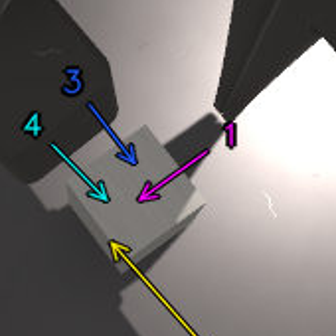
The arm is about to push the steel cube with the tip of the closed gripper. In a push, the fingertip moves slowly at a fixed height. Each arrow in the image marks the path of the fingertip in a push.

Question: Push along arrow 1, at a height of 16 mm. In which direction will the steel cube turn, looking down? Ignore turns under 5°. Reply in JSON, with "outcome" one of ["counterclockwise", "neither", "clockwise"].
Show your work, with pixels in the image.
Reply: The push goes from (206, 151) to (140, 199).
In the image, it goes mostly left.
The center of mass is at (132, 202).
The push's line passes through the center of mass.
Pushing left, through the center of mass, slides it with almost no turn.
Answer: {"outcome": "neither"}
